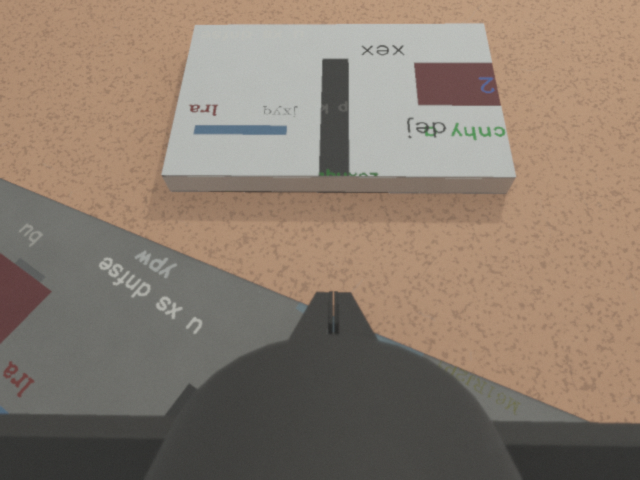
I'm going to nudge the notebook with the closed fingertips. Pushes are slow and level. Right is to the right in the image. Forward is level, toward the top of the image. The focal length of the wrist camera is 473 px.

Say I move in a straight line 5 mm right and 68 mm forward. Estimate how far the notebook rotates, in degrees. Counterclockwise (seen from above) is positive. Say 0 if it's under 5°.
0

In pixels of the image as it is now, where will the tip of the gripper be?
(344, 146)

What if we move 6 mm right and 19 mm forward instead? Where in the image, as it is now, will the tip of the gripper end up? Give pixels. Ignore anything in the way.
(348, 254)
